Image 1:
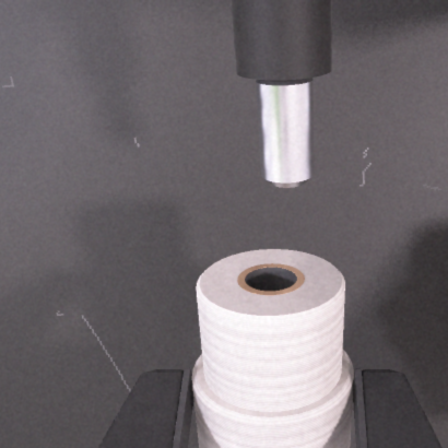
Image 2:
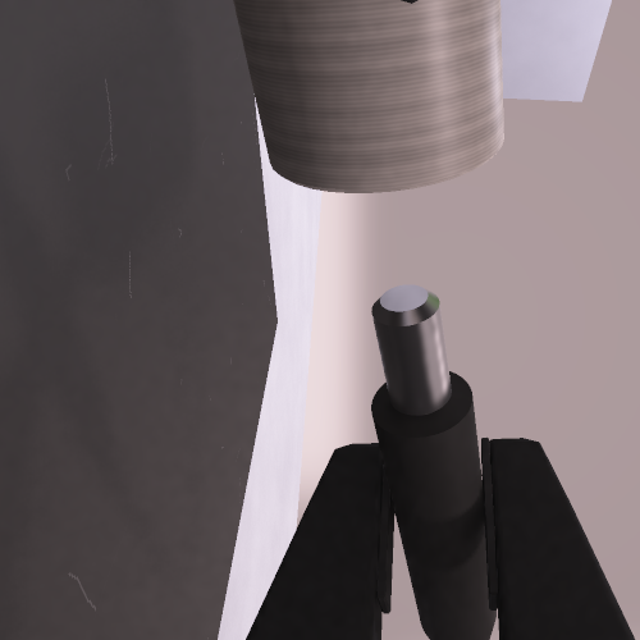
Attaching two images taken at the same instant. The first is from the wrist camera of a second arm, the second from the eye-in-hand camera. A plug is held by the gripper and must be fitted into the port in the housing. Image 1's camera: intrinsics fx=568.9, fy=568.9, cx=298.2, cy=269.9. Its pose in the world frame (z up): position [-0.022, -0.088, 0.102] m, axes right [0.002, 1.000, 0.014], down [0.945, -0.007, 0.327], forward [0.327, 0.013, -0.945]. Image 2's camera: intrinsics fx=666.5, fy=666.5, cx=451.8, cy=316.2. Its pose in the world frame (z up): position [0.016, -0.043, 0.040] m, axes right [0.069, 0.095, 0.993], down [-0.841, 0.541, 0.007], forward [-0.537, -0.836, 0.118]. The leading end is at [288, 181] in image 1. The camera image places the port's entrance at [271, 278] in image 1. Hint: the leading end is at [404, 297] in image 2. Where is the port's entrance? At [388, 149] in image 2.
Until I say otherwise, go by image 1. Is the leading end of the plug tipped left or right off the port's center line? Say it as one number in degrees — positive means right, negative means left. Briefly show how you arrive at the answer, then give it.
Leading end at [288, 181]
10 mm back along its center line: [284, 81]
If it were straight, that would be at [287, 81]
The difference has a component of 2.9 px left
At about 10.43 px/mm, that's 2.9 / 10.43 = 0.3 mm
Its rear end leans asin(0.3 / 10) = 2° that way, so its leading end points right
=> +2

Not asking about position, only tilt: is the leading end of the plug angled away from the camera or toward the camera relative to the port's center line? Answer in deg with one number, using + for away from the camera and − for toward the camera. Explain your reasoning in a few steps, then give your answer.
If it were straight, the plug would be seen about 72° from end-on
It's seen about 70° from end-on
Its rear end leans 72 - 70 = 2° toward the camera, so its leading end points away from the camera
=> +2
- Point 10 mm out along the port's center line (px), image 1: [269, 194]
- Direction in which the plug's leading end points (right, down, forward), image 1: [0.03, 0.87, 0.49]
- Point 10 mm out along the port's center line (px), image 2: [403, 269]
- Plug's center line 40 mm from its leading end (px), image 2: [454, 590]
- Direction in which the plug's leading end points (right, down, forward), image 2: [-0.10, -0.81, -0.57]
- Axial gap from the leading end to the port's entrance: 11.4 mm
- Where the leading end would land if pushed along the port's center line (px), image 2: [386, 159]
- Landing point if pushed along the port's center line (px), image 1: [288, 278]
